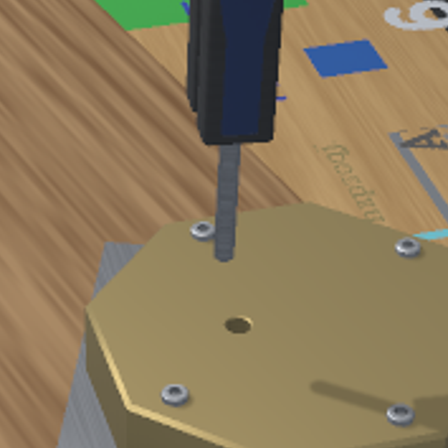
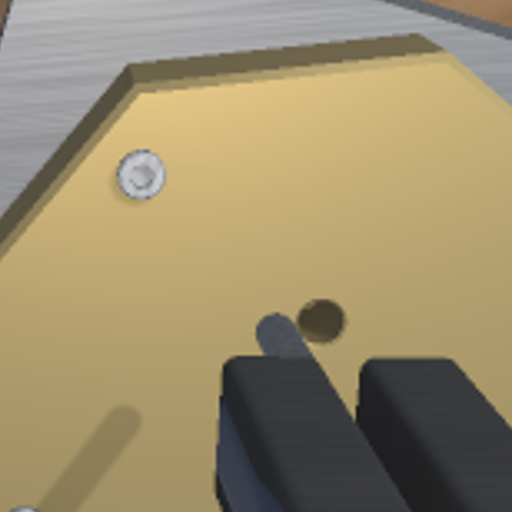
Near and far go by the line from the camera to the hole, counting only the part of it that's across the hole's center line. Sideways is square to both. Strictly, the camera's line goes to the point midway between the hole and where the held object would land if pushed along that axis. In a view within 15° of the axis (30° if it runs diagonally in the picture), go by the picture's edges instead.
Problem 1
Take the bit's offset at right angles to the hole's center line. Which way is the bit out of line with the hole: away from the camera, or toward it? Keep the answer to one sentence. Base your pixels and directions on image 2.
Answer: It is out of line toward the camera.
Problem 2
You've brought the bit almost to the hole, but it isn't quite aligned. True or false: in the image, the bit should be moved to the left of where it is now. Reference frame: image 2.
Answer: False
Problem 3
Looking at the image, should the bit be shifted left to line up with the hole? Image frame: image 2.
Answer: No
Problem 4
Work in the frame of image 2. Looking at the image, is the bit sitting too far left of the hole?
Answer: Yes
